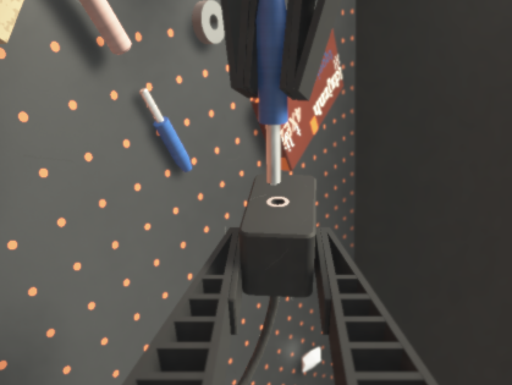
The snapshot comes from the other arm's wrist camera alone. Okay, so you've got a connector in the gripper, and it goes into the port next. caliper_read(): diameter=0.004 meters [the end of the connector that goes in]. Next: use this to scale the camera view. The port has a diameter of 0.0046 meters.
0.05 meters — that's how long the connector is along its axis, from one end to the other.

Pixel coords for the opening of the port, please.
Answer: (277, 201)
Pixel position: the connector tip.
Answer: (273, 183)
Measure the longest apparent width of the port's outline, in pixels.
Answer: 15 px
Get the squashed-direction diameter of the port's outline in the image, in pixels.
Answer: 7 px
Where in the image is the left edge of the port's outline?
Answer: (270, 201)
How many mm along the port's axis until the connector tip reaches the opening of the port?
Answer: 7 mm
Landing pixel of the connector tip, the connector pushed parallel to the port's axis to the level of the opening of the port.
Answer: (273, 205)
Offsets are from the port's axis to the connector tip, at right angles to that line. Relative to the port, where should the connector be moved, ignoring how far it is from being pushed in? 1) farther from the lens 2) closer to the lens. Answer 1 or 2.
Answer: 1
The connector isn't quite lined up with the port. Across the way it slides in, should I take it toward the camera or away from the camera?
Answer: away
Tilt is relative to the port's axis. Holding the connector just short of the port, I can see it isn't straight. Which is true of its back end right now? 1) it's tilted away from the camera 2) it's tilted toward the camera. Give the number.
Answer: 1
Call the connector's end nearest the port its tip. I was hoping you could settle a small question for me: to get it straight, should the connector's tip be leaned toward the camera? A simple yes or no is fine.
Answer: No
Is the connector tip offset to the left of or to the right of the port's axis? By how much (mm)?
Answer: left, 1 mm
